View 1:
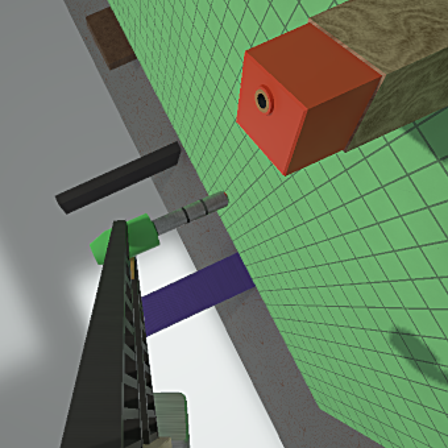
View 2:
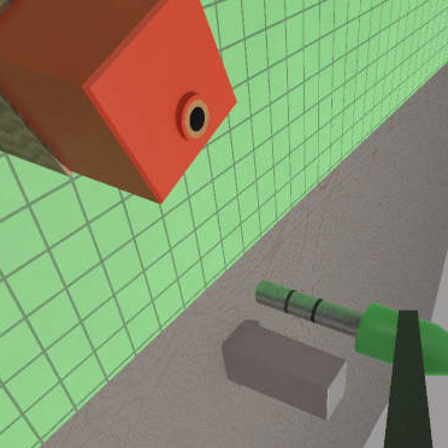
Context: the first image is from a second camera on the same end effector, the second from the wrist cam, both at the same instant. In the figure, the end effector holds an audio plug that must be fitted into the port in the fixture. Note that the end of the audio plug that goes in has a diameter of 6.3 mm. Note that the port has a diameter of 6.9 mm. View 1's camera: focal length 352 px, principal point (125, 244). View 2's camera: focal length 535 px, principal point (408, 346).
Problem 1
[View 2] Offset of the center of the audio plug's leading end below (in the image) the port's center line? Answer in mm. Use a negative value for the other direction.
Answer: 38
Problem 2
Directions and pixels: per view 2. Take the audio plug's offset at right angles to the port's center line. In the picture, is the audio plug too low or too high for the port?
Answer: It's too low in the picture.
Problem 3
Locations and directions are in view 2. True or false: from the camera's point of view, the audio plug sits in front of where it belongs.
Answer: True
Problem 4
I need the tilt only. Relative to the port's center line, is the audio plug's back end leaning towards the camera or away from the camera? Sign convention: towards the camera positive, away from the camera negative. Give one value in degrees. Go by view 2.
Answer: 0
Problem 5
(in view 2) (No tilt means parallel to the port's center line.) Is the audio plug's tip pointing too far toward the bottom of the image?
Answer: Yes
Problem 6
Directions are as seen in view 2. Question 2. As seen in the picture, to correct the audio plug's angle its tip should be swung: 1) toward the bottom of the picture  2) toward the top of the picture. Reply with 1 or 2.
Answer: 2
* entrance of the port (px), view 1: (261, 101)
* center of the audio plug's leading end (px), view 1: (226, 197)
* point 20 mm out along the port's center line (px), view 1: (221, 119)
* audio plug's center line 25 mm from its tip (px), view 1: (165, 223)
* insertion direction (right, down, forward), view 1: [0.91, -0.42, 0.03]
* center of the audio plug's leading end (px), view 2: (258, 290)
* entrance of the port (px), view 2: (197, 119)
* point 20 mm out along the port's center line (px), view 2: (257, 139)
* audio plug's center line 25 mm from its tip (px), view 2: (347, 321)
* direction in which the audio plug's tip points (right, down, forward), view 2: [-0.93, -0.33, 0.16]
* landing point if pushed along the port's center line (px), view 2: (123, 238)
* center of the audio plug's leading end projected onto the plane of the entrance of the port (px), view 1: (324, 152)
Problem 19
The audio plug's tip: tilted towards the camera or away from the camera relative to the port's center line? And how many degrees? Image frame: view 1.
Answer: 2 deg towards
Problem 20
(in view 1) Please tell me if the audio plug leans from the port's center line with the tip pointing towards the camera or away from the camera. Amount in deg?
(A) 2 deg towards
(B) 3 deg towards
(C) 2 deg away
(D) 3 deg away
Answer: A
